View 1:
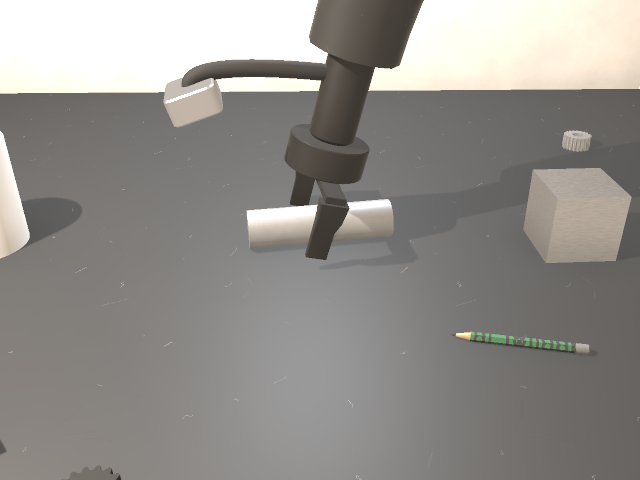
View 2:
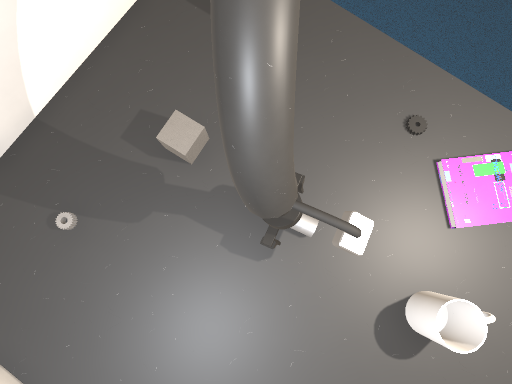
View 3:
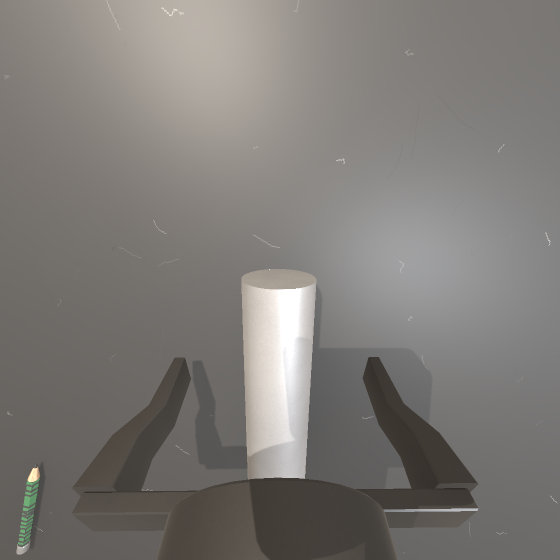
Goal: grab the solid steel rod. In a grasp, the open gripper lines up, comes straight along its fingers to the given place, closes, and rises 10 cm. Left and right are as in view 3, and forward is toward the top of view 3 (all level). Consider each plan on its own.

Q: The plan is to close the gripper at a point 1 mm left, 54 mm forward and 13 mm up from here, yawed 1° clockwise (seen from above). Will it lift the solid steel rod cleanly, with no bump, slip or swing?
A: No.

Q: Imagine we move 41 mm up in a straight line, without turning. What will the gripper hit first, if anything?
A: Nothing

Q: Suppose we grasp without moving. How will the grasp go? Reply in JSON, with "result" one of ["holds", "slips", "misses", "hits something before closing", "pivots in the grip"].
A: {"result": "holds"}

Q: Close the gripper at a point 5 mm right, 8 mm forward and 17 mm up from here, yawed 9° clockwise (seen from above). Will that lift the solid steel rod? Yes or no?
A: No

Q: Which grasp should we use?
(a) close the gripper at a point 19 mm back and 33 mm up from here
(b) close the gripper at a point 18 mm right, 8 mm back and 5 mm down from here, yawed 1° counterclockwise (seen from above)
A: (b)

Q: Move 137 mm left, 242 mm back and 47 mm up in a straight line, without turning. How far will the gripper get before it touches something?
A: About 69 mm

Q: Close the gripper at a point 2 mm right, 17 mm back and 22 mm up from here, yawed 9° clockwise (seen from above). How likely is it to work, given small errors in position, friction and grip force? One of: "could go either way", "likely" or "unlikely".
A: unlikely

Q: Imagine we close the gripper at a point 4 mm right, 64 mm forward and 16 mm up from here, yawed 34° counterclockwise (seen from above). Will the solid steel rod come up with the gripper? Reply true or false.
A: false

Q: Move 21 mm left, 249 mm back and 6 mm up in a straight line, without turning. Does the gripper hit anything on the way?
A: Yes

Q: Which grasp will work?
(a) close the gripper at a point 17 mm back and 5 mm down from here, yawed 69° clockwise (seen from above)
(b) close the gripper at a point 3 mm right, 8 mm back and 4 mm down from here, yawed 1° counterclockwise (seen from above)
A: (b)
